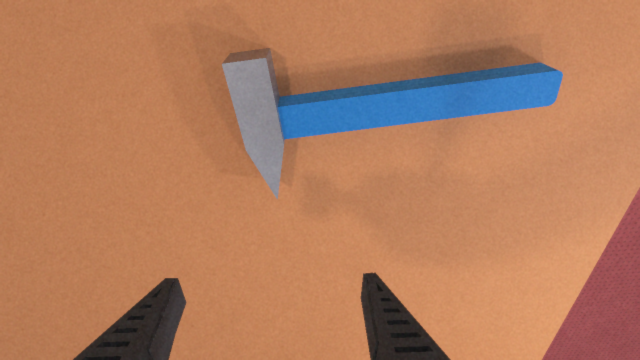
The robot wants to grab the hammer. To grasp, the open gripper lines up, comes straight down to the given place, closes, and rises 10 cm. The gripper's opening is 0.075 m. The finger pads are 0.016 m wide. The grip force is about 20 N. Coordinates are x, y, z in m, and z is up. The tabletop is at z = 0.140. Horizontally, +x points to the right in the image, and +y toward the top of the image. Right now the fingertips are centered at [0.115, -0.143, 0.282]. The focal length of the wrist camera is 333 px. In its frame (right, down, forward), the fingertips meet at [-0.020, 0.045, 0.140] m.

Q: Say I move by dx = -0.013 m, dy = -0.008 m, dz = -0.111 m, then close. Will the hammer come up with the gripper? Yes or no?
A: No

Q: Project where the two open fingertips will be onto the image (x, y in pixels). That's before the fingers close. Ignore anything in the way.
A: [214, 167] and [320, 166]

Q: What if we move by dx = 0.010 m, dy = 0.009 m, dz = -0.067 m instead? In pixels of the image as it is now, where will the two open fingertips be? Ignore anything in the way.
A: [233, 181] and [364, 179]

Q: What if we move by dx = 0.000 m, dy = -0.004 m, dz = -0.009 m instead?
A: [190, 279] and [358, 275]
